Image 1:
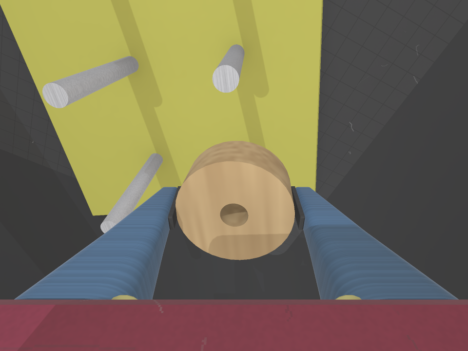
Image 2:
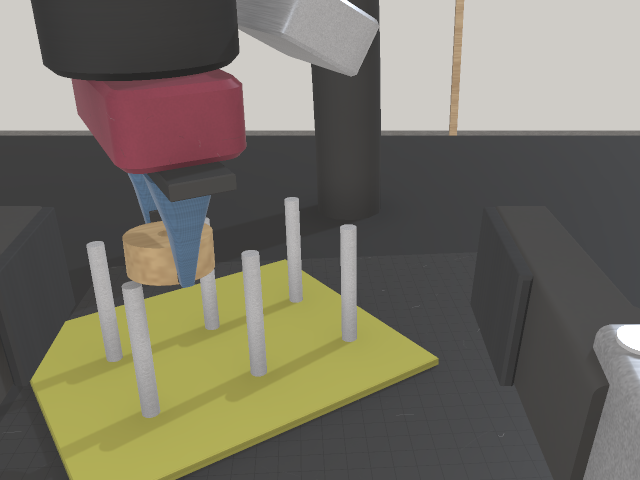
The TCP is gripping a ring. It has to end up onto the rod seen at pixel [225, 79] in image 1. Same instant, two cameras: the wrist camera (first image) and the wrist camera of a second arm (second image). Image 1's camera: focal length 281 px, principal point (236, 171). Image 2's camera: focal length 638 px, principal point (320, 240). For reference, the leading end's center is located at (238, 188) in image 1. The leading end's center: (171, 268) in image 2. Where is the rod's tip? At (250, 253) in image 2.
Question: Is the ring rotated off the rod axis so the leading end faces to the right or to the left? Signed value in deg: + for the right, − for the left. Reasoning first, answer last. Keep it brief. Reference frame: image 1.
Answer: Leading end at (238, 188)
10 mm back along its center line: (235, 203)
If it were straight, that would be at (237, 204)
The difference has a component of 1.3 px to the left
At about 2.97 px/mm, that's 1.3 / 2.97 = 0.4 mm
Its rear end leans asin(0.4 / 10) = 2° that way, so its leading end points to the right
Answer: 2

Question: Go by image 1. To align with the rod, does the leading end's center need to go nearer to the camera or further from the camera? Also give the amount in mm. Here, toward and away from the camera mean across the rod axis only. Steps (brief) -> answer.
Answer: Image 1: leading end at (238, 188), rod at (225, 79)
Image 2: leading end at (171, 268), rod at (250, 253)
Let g be the gap along the axis, d the offset away from image 1's camera, and s the offset to the right in image 1
s ≈ 10.1 mm
In image 1 it looks 33.2 mm out along the axis: 0.21 g + 0.94 d - 0.26 s = 33.2
In image 2 it looks -4.2 mm out along the axis: 0.92 g - 0.08 d - 0.38 s = -4.2
Solving: g = 2.9 mm, d = 37.5 mm
Answer: 37.5 mm nearer

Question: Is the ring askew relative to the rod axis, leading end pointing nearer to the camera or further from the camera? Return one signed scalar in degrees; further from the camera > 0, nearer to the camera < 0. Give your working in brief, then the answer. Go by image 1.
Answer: If it were straight, the ring would be seen about 33° from end-on
It's seen about 31° from end-on
Its rear end leans 33 - 31 = 2° nearer to the camera, so its leading end points further from the camera
Answer: 2
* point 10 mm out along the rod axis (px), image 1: (222, 86)
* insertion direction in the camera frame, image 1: [0.05, -0.49, 0.87]
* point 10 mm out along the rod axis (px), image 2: (248, 233)
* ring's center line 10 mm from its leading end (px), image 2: (169, 247)
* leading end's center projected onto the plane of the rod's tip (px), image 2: (172, 274)
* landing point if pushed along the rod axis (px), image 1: (238, 184)

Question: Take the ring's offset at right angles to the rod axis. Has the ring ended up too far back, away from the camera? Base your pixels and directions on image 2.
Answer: No

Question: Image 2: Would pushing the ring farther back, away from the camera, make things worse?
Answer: No
